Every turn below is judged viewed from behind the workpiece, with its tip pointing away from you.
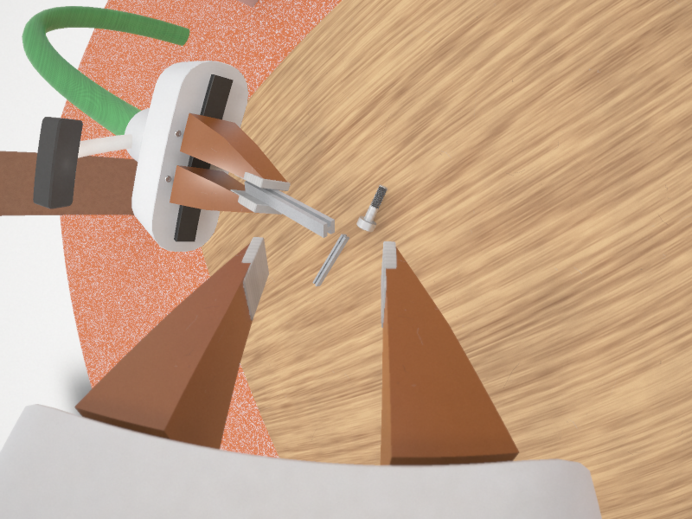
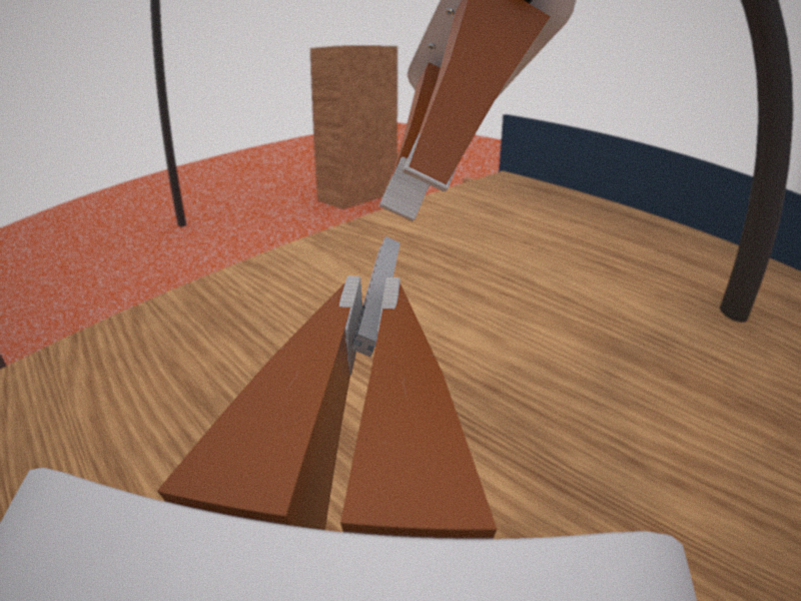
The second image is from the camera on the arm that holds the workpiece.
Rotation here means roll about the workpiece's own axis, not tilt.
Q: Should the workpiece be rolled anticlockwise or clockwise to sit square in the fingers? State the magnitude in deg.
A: Anticlockwise, 25°

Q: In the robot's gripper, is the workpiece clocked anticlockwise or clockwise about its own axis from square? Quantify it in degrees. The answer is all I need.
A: Clockwise, 25°
